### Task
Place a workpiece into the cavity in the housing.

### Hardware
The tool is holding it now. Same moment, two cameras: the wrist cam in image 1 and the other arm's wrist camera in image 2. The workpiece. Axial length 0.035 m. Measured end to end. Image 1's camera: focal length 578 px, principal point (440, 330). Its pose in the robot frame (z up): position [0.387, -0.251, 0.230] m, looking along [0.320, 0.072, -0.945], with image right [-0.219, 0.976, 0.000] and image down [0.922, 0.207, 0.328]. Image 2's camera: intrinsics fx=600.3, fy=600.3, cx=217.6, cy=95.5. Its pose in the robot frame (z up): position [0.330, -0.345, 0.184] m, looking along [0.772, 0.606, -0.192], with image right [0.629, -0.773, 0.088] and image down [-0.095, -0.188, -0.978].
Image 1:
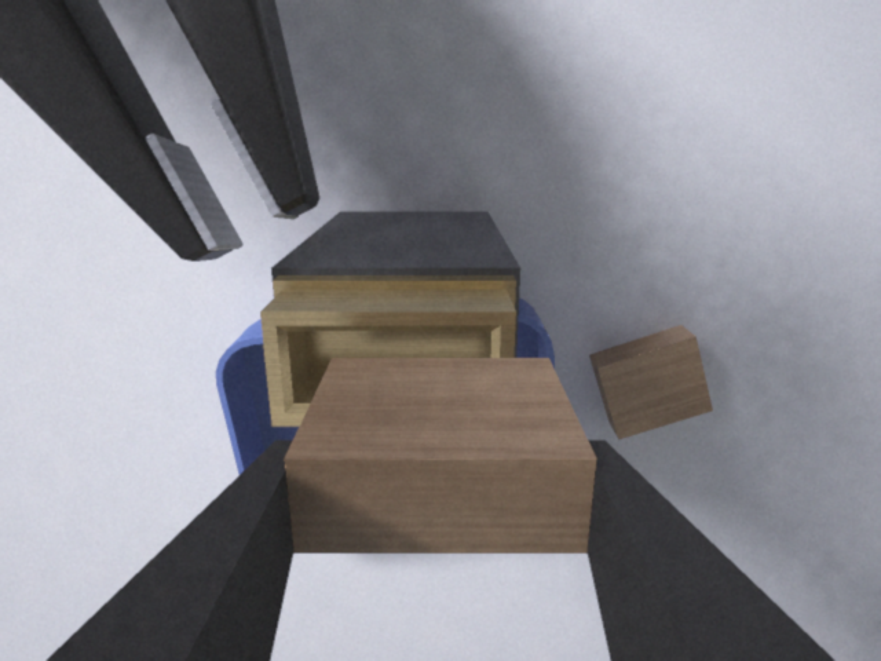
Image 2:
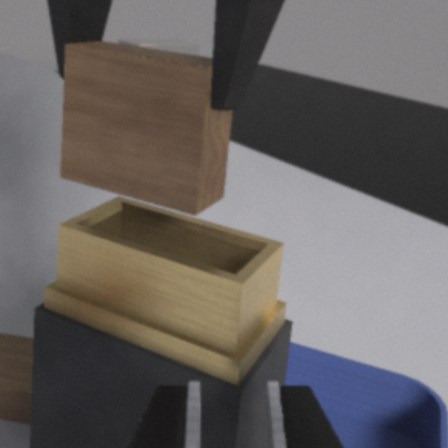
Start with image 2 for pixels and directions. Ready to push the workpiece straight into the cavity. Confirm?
No. Move the workpiece 8.5 mm right and 5.9 mm towards the camera. Then guide it straight in.
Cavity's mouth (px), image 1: (389, 371)
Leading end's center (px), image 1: (440, 394)
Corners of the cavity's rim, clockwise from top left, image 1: (284, 333), (492, 333), (490, 407), (291, 407)
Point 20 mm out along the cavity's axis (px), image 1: (380, 417)
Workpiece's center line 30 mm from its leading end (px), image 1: (440, 486)
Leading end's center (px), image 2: (141, 187)
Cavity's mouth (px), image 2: (171, 233)
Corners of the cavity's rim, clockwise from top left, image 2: (84, 223), (122, 204), (260, 244), (232, 270)
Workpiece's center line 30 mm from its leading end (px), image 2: (148, 72)
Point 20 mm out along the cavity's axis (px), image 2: (177, 157)
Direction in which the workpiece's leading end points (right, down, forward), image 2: [-0.09, 0.98, 0.19]
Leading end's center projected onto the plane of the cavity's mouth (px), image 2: (138, 222)
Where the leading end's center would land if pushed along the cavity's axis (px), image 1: (440, 374)
